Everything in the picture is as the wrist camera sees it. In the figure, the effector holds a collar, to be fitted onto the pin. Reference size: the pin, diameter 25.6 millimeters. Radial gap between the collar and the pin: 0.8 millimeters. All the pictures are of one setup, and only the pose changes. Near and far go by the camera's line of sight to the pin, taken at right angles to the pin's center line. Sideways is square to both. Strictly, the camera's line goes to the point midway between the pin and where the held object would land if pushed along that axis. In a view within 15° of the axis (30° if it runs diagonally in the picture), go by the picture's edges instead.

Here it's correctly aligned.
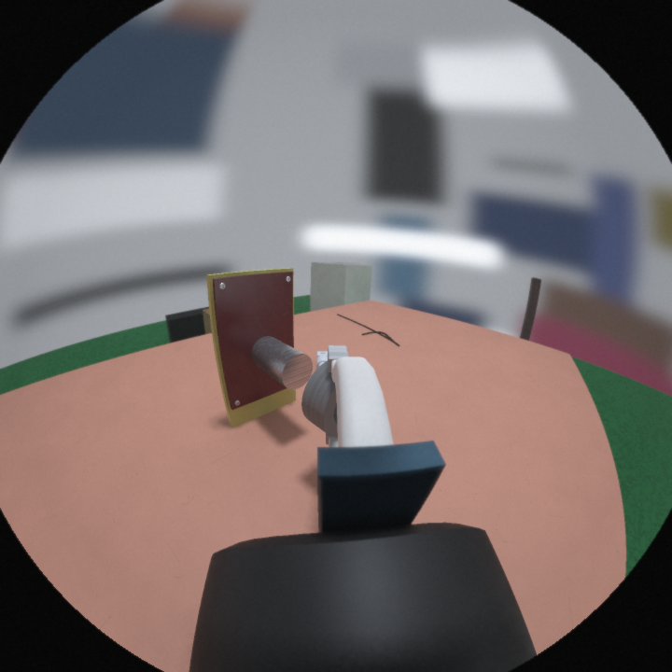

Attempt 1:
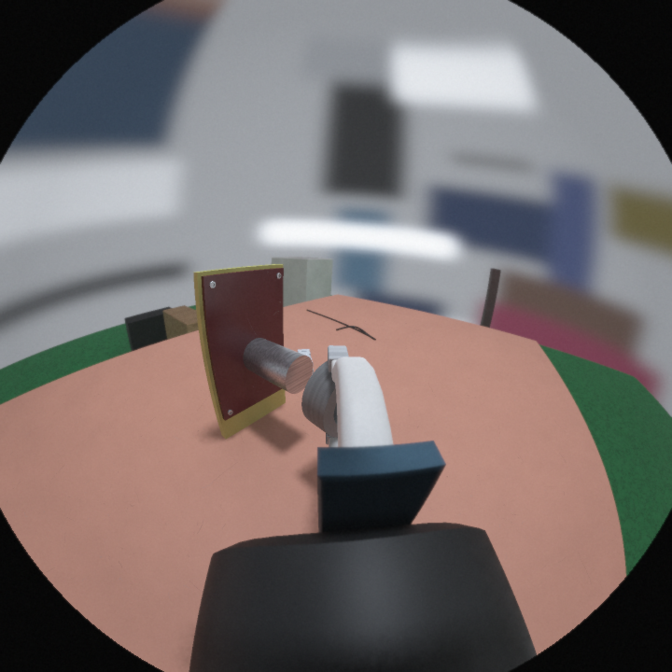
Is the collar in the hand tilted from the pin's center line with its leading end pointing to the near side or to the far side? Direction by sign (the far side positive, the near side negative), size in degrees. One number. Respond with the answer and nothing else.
9
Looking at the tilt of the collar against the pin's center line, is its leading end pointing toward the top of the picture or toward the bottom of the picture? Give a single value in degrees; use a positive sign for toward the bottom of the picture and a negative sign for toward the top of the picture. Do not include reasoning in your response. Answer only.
-5
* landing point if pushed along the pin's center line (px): [300, 377]
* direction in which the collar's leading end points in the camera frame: [-0.71, -0.26, 0.65]
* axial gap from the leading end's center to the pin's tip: 22.8 mm

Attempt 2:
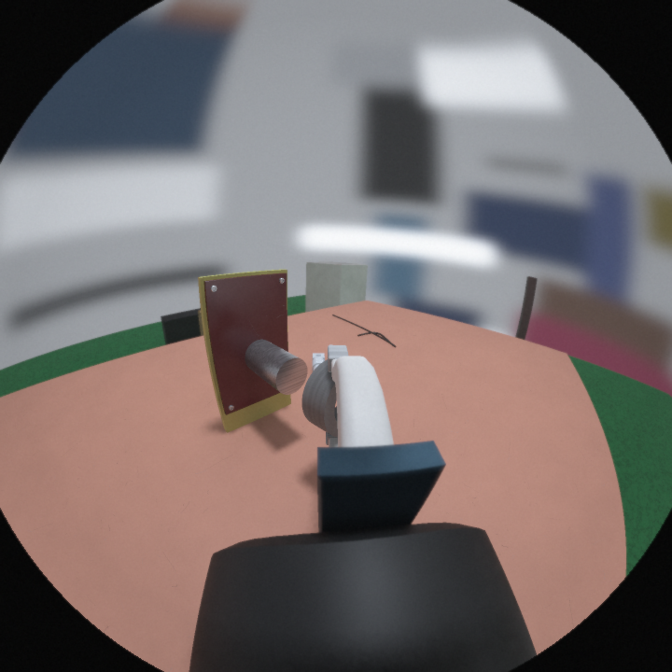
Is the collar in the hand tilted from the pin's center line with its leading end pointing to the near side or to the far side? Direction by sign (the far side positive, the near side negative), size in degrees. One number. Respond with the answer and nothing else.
4
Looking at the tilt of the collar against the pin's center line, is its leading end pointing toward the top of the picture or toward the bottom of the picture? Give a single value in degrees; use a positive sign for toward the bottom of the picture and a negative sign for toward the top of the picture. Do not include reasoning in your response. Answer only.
4
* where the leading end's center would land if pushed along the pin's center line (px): [298, 374]
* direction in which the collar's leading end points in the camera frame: [-0.73, -0.18, 0.67]
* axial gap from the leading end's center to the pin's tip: 28.3 mm
